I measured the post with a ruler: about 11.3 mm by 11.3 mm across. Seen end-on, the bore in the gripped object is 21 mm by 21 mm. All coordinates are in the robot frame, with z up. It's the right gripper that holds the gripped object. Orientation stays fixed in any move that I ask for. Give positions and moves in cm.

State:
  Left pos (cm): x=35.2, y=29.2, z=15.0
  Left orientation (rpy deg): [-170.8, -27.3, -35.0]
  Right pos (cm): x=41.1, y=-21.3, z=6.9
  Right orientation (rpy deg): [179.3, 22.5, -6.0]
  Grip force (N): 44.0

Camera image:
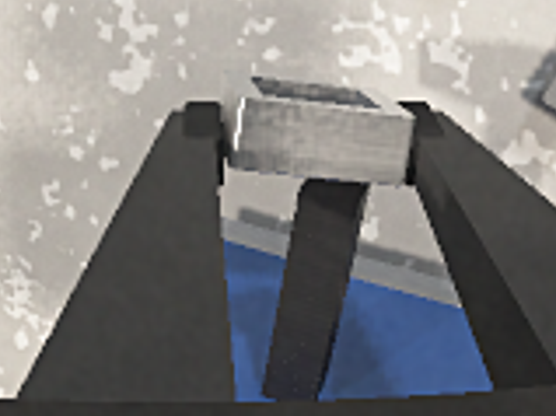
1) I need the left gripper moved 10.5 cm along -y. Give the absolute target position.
x=35.2, y=18.7, z=15.0
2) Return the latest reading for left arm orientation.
[-170.8, -27.3, -35.0]
